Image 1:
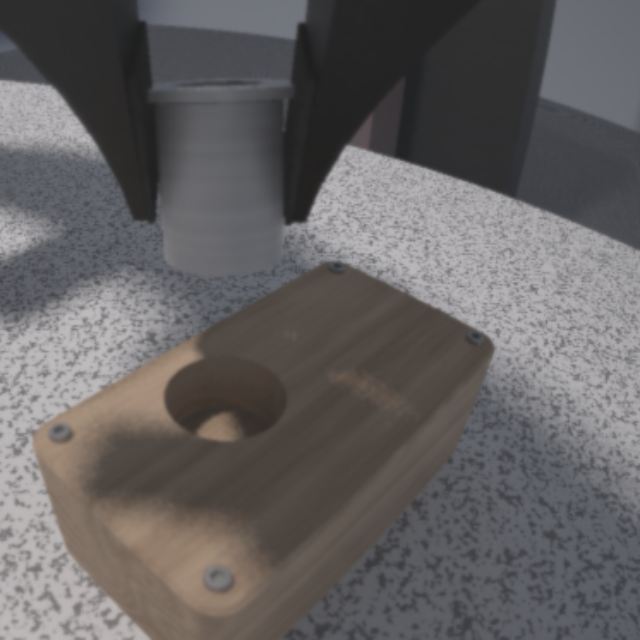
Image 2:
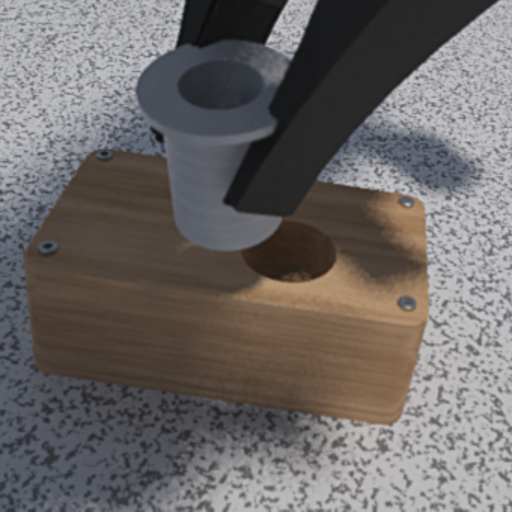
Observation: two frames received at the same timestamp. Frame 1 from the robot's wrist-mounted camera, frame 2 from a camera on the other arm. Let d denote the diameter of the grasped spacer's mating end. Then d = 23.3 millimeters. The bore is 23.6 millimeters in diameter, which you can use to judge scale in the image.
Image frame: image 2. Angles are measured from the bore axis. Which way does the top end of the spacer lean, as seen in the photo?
Left
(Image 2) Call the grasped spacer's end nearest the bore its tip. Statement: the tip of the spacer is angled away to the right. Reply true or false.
true
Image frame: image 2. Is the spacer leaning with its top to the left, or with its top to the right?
Top to the left
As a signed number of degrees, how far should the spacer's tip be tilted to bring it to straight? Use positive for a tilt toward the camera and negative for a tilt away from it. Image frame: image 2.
+8°
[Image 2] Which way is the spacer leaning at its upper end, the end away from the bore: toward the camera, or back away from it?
Toward the camera
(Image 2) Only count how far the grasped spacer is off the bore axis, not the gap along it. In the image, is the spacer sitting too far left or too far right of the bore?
Left
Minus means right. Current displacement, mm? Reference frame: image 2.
15 mm
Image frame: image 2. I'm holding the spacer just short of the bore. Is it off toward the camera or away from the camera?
It's off toward the camera.
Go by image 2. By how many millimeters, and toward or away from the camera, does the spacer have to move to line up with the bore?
13 mm away from the camera.
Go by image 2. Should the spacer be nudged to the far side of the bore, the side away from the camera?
Yes
